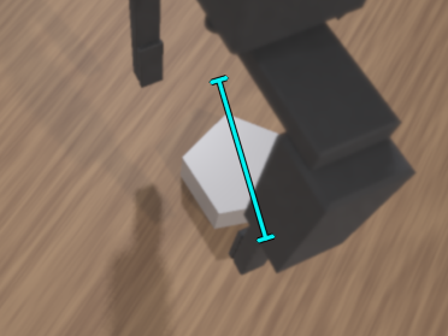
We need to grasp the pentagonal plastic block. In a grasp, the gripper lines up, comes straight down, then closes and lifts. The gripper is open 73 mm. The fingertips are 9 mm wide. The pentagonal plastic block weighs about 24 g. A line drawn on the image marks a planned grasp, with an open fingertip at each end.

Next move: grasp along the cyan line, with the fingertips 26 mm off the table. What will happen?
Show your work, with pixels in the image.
Open fingertips: [218, 80] and [265, 238]
Way in: clear.
Between the pads: nothing. They close 8 mm short of it.
Answer: The fingers miss it, and close on air.
